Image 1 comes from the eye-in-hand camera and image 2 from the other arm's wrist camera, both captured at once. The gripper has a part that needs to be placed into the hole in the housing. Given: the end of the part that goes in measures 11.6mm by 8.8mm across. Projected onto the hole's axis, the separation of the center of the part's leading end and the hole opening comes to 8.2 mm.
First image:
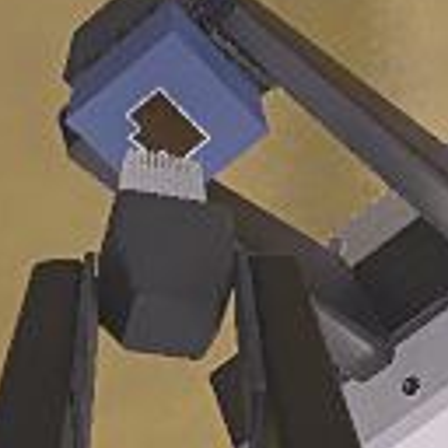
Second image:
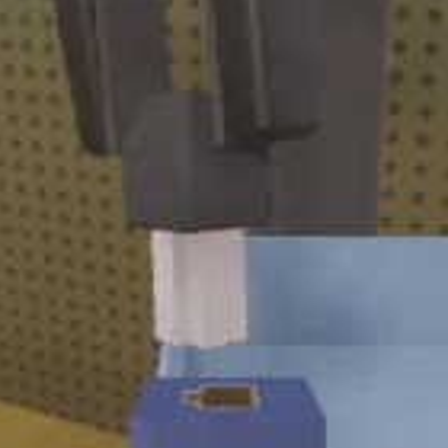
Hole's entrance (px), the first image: (167,126)
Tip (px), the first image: (159,171)
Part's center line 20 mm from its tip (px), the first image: (165,259)
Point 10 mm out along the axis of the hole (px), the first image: (169,157)
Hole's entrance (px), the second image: (227,396)
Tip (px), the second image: (201,337)
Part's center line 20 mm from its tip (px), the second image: (195,187)
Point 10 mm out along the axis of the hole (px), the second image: (227,321)
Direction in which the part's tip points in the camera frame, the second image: [0.03, 1.00, 0.06]
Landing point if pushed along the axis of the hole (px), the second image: (201,398)
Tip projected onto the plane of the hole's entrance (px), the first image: (158,146)

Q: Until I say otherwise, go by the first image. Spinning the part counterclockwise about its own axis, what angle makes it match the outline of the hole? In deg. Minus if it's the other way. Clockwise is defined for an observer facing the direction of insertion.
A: -35

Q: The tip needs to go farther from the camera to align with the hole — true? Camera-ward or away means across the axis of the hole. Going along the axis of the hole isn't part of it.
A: No

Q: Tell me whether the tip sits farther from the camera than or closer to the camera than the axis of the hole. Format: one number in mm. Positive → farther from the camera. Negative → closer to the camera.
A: 3.5

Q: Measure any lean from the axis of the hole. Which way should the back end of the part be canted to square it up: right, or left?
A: It should be canted left.

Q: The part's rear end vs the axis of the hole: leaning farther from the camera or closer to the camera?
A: Farther

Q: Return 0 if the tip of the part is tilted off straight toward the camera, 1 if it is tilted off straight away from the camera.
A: 0

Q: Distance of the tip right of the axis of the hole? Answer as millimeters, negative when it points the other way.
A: -1.6
